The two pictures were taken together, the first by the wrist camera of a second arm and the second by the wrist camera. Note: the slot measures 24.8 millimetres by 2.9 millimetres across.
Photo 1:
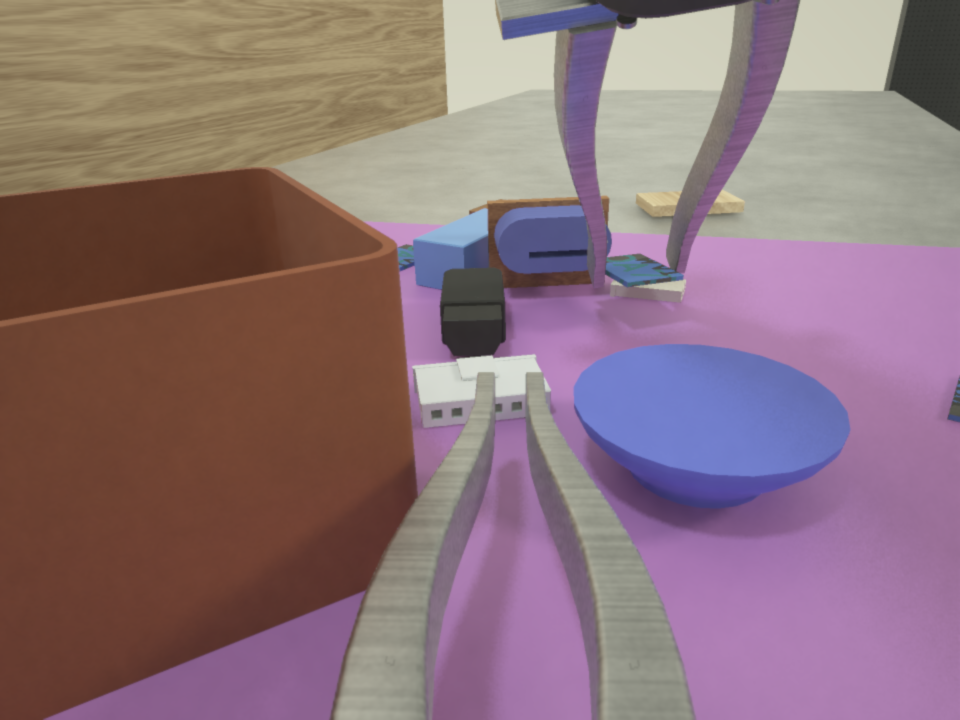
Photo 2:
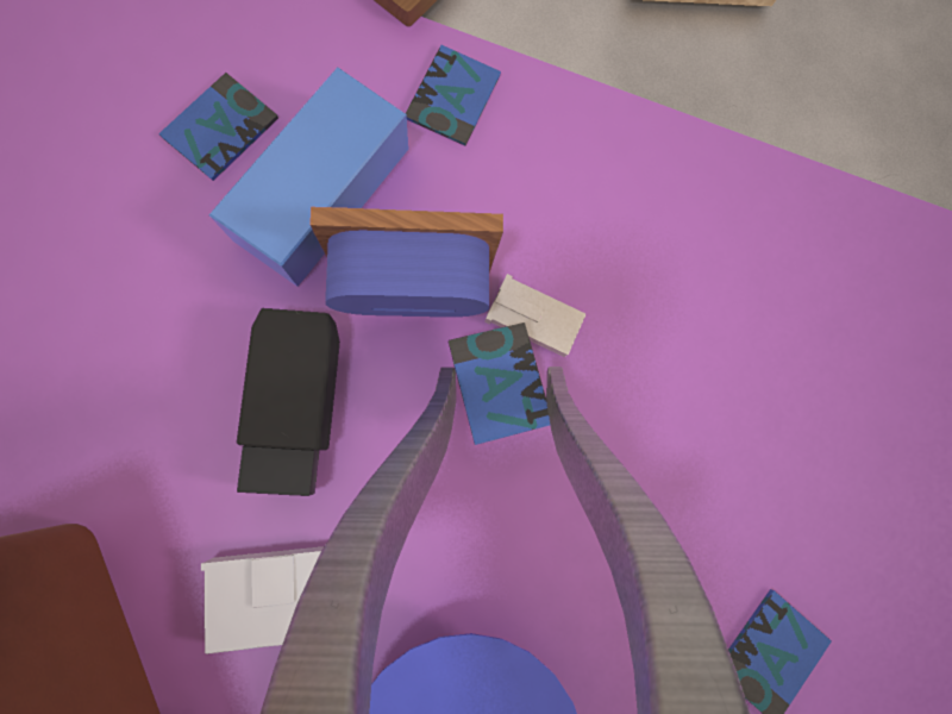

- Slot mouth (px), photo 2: (413, 310)
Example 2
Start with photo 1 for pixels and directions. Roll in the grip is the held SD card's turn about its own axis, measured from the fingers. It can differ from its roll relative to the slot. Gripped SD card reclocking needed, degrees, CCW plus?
+8°
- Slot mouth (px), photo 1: (558, 254)
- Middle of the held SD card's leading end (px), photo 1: (613, 258)
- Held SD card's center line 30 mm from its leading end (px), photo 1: (653, 279)
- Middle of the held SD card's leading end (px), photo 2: (486, 331)
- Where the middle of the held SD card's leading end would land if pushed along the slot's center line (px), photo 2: (486, 312)
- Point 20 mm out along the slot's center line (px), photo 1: (567, 269)
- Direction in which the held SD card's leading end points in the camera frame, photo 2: [-0.25, -0.95, 0.16]
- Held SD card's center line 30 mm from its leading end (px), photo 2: (512, 428)
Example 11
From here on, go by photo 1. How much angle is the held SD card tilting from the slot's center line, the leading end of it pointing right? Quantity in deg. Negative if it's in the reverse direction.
-15
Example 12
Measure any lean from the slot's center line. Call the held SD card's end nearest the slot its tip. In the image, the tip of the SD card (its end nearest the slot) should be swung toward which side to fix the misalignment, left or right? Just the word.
right
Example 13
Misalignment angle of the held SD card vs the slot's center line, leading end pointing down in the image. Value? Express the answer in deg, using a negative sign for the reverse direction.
2
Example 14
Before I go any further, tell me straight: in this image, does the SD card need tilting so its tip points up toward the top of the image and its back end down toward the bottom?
Yes
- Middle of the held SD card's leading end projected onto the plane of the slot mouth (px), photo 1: (610, 254)
